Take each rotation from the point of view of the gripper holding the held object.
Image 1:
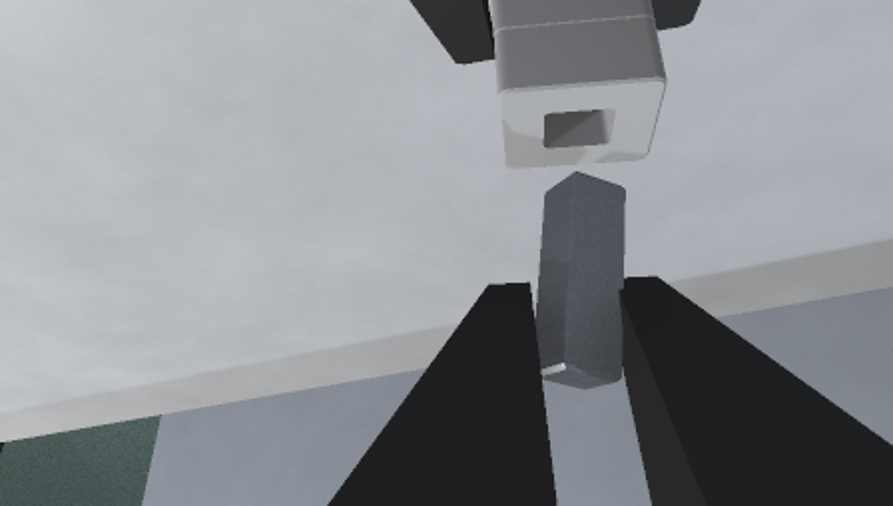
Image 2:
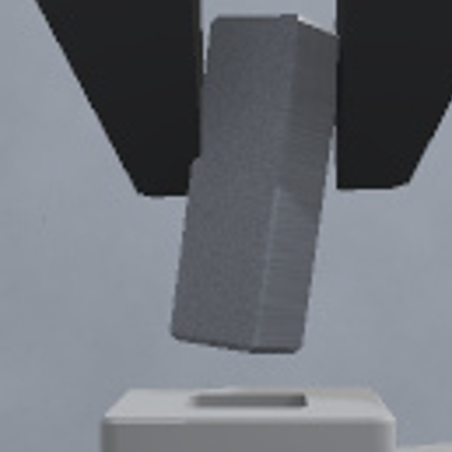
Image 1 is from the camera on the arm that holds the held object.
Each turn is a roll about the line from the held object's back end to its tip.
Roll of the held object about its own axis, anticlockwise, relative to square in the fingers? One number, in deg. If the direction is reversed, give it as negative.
-29.2

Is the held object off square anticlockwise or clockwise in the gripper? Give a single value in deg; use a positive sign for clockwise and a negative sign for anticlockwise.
29.2
